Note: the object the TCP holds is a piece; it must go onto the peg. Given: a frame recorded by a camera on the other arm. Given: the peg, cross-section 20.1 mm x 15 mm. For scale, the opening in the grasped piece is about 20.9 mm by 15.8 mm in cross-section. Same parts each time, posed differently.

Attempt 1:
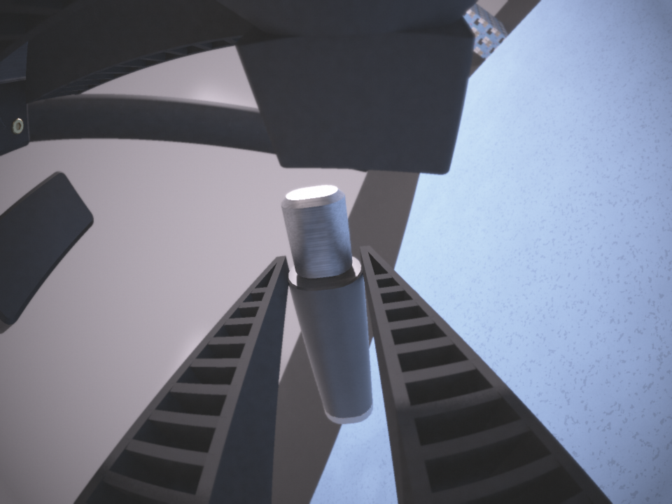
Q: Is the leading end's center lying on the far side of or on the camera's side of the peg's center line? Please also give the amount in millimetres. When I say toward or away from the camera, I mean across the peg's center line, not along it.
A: camera's side, 27 mm

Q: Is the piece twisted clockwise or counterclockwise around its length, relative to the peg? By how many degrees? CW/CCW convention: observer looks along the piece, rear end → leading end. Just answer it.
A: clockwise, 15 degrees

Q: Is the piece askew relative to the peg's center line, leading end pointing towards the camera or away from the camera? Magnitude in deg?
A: away, 32 degrees
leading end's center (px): (367, 125)
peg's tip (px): (311, 192)
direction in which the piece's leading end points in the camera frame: [0.13, 0.47, 0.87]

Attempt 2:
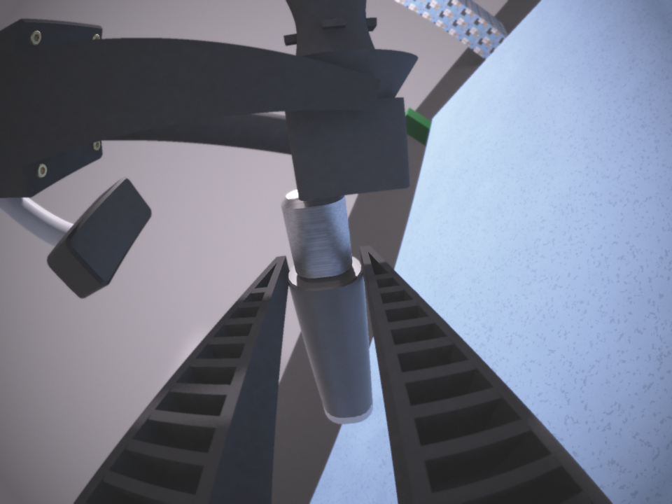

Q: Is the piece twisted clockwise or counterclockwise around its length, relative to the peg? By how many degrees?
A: counterclockwise, 2 degrees

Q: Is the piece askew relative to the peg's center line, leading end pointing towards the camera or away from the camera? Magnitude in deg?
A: towards, 3 degrees
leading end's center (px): (350, 183)
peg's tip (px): (311, 192)
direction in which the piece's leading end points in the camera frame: [0.12, 0.89, 0.45]

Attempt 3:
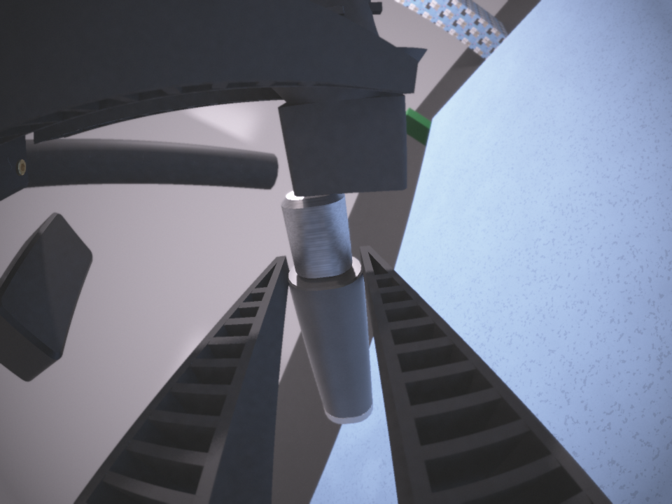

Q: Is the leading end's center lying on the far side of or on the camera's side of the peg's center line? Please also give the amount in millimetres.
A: camera's side, 1 mm

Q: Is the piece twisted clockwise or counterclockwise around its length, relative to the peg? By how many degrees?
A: clockwise, 6 degrees

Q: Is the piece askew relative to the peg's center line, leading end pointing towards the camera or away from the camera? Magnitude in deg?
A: away, 6 degrees
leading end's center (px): (350, 175)
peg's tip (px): (311, 192)
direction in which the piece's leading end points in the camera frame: [0.11, 0.80, 0.59]

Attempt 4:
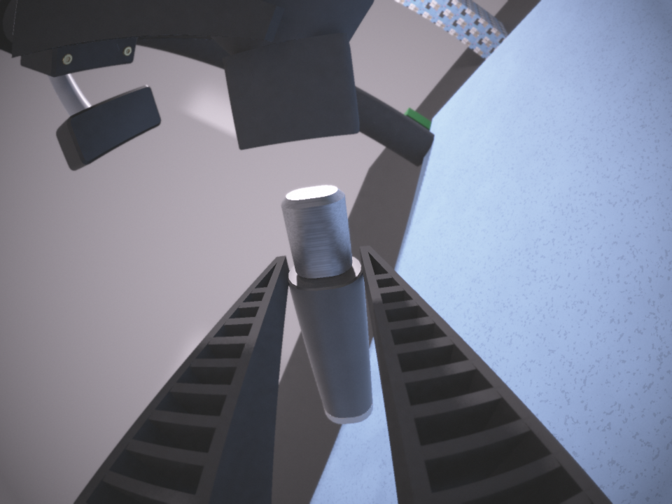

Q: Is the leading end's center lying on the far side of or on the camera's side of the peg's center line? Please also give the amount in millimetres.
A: camera's side, 3 mm

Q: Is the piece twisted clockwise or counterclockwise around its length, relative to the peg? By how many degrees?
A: clockwise, 6 degrees

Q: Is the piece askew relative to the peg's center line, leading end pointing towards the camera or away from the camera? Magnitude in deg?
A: 0 degrees
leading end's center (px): (304, 134)
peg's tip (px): (311, 192)
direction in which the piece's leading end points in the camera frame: [0.12, 0.86, 0.49]

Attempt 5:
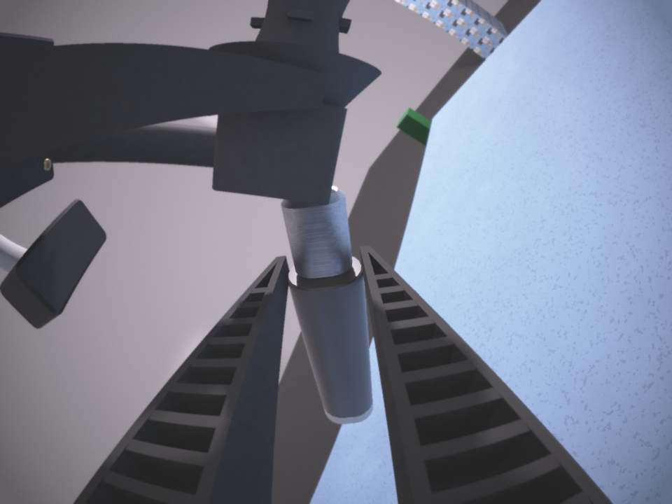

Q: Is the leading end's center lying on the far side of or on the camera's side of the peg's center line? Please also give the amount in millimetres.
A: camera's side, 4 mm

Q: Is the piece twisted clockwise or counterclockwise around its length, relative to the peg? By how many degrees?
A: counterclockwise, 2 degrees
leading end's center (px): (274, 184)
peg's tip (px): (311, 192)
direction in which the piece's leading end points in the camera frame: [-0.18, 0.88, 0.44]

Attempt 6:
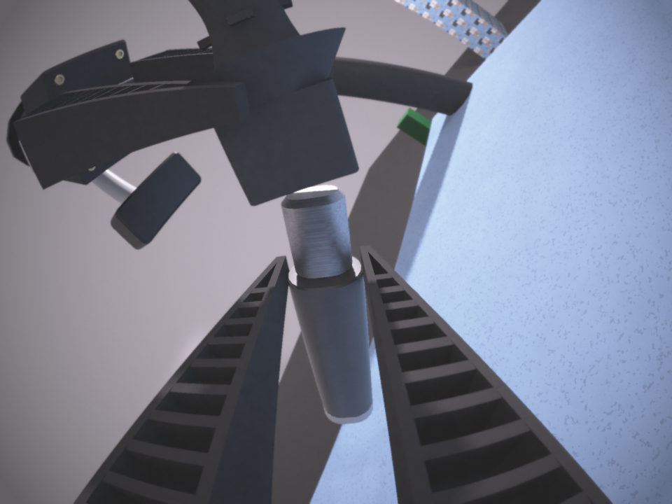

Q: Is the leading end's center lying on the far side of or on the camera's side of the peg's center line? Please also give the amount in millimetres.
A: camera's side, 1 mm

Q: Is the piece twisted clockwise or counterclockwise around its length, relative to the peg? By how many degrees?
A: counterclockwise, 3 degrees

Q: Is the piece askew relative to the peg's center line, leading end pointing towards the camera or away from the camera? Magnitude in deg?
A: away, 7 degrees
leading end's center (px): (303, 172)
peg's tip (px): (311, 192)
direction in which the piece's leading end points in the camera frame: [0.28, 0.75, 0.60]

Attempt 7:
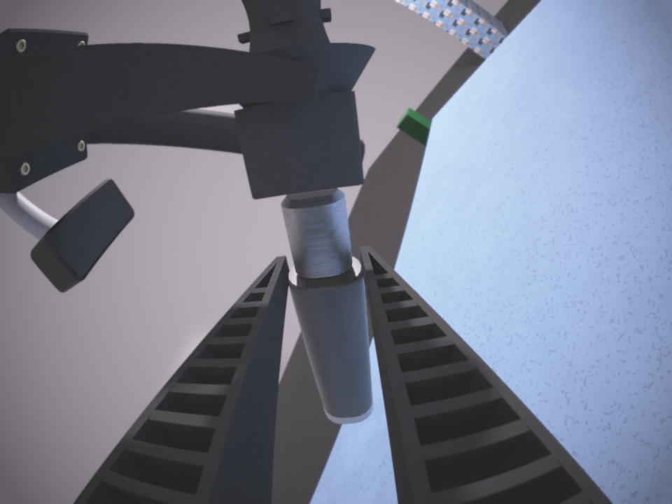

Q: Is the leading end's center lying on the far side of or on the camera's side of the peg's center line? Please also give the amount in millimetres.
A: 0 mm

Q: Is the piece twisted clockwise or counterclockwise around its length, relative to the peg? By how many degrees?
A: 0 degrees

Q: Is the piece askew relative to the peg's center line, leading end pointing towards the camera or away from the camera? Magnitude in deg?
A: 0 degrees
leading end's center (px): (309, 179)
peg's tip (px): (311, 192)
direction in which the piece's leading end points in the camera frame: [0.12, 0.86, 0.49]

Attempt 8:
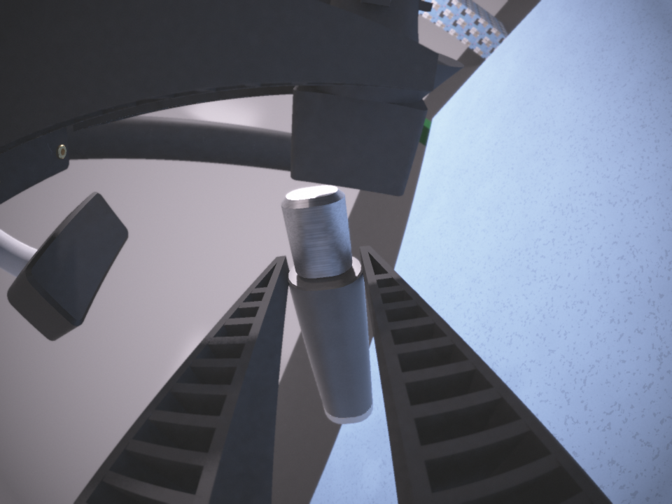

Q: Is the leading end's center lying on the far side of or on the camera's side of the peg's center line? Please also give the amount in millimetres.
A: camera's side, 1 mm

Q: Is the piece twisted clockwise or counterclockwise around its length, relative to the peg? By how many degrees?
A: clockwise, 8 degrees

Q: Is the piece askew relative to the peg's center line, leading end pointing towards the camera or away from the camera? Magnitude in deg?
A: away, 18 degrees
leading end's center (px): (350, 164)
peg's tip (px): (311, 192)
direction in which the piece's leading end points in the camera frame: [-0.10, 0.68, 0.73]
